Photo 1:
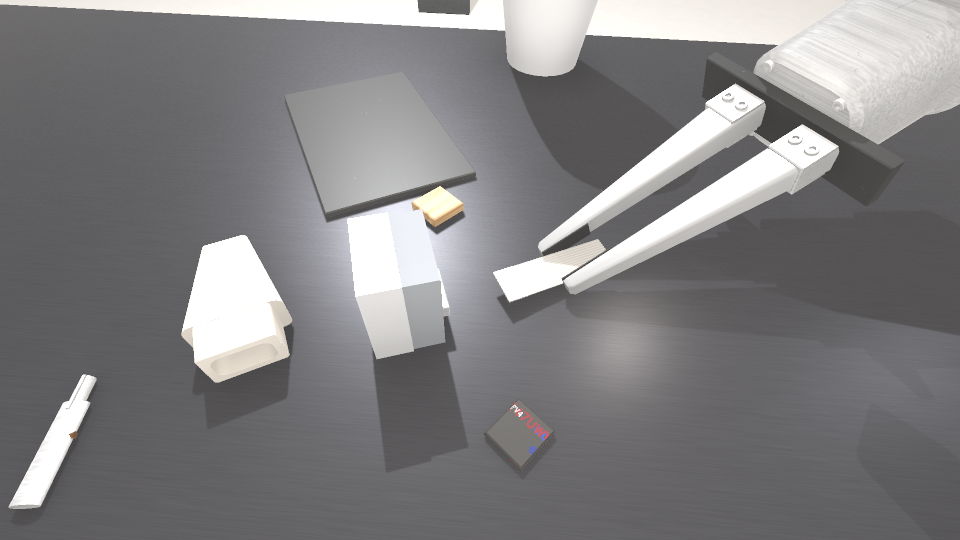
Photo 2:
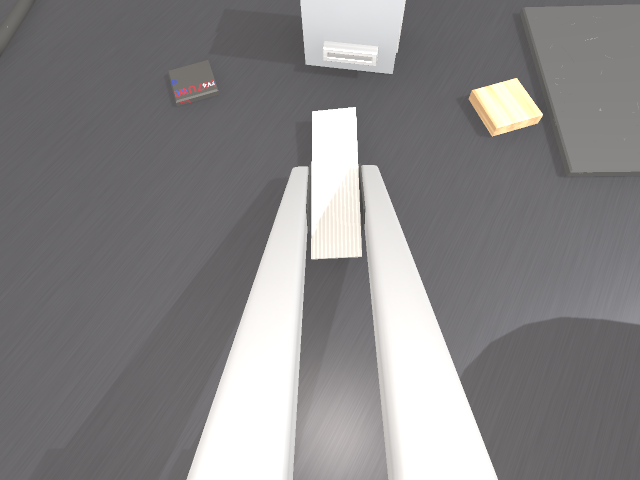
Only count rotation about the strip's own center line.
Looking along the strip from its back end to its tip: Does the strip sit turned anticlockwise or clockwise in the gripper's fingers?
Anticlockwise
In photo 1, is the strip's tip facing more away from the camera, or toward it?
Toward
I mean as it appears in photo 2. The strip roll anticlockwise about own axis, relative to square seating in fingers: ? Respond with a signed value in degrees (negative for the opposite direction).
6
